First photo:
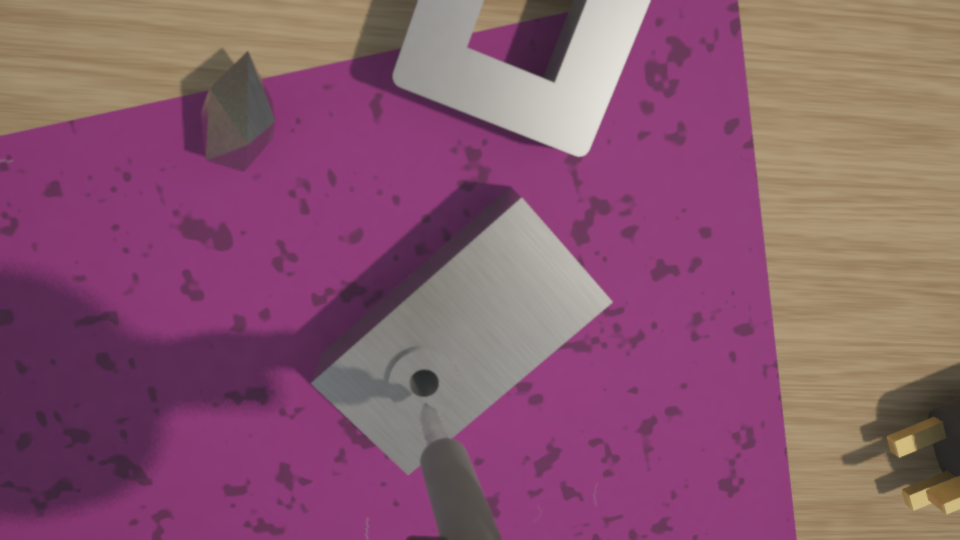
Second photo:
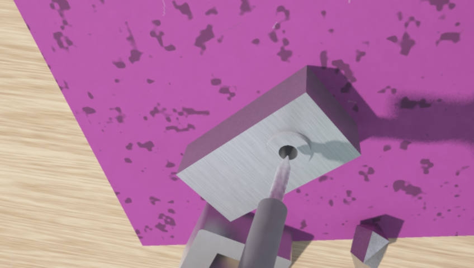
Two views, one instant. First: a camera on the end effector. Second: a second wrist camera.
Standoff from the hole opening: 6.5 mm
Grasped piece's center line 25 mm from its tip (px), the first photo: [439, 448]
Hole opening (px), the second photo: [288, 152]
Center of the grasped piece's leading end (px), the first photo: [425, 404]

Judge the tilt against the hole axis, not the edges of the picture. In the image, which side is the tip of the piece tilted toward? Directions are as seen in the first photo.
Left
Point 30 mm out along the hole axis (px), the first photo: [425, 433]
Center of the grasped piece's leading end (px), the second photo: [287, 156]
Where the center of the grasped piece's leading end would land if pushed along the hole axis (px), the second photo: [288, 146]
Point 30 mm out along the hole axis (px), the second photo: [284, 202]
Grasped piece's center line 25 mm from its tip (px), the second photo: [275, 198]
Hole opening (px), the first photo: [424, 383]
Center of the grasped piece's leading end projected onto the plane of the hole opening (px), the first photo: [424, 394]

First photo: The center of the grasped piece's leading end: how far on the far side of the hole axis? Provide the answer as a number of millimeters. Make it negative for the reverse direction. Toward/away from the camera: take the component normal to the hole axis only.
3.3

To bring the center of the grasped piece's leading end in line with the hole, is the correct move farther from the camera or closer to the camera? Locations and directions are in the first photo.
Closer
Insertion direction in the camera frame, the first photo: [-0.09, -0.25, 0.97]

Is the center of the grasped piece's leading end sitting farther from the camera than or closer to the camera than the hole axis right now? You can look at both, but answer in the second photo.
Closer

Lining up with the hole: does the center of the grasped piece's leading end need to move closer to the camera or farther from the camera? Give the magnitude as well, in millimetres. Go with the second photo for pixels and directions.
3.3 mm farther
